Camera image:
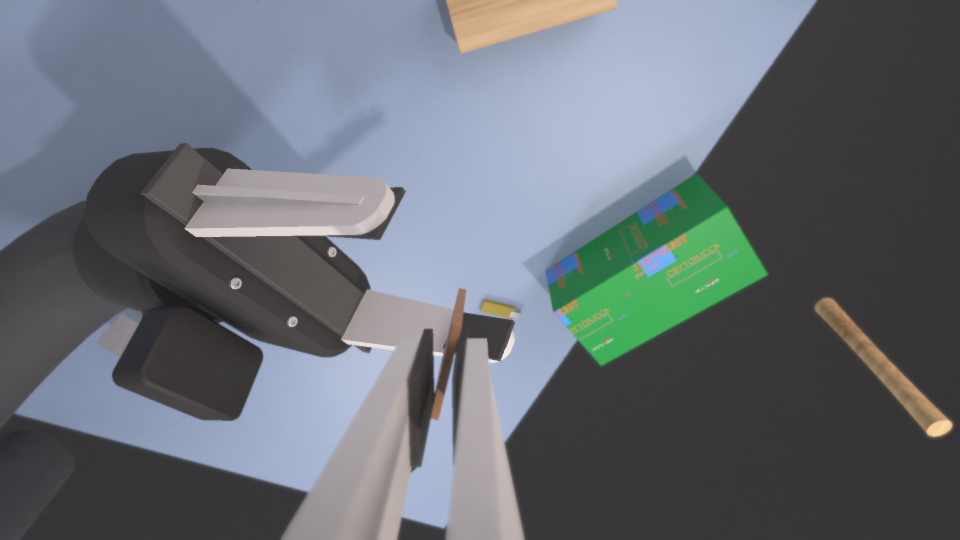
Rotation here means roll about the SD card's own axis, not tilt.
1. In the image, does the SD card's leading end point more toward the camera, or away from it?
away

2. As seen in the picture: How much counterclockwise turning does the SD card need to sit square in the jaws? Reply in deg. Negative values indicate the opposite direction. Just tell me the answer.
14
